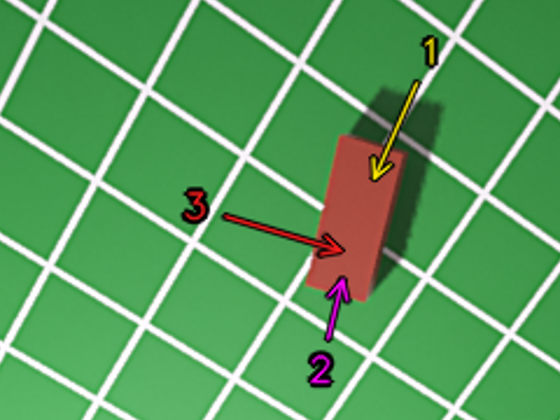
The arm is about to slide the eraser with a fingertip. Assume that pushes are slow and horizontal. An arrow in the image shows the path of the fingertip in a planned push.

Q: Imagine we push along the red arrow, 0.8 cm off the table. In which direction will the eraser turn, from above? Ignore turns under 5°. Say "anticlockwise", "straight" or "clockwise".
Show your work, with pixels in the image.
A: The push goes from (225, 216) to (340, 250).
In the image, it goes mostly right.
The center of mass is at (356, 218).
The push's line passes below the center of mass.
Pushing right, below the center of mass, turns it counterclockwise.
Answer: anticlockwise
